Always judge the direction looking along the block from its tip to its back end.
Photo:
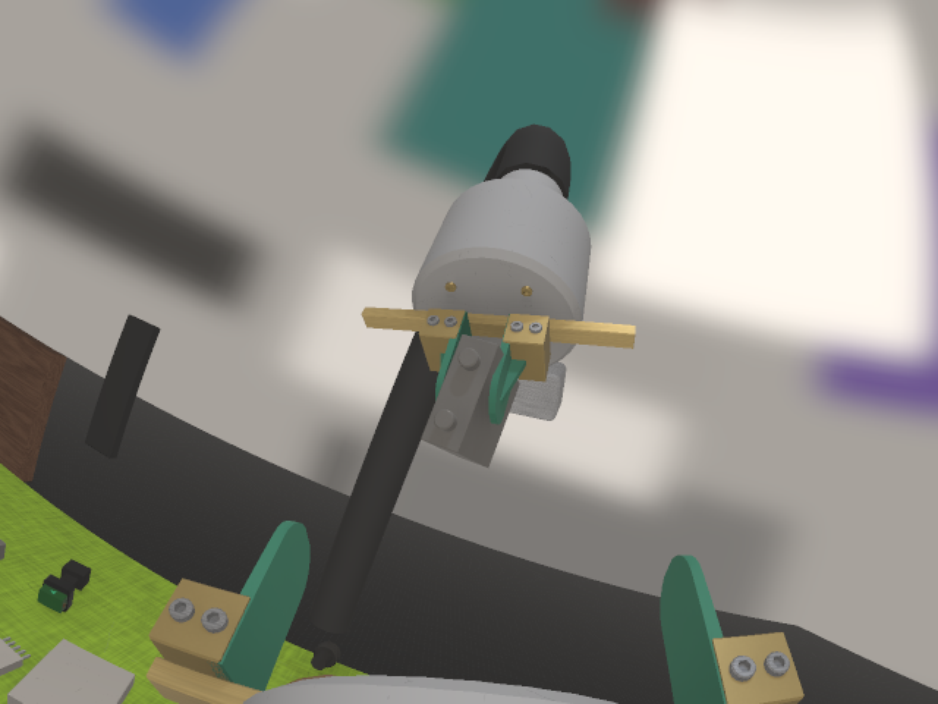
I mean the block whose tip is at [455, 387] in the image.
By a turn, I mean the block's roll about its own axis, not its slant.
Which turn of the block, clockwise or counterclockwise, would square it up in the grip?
Counterclockwise

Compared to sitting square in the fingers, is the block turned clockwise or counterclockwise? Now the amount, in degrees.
Clockwise, 12.1 degrees
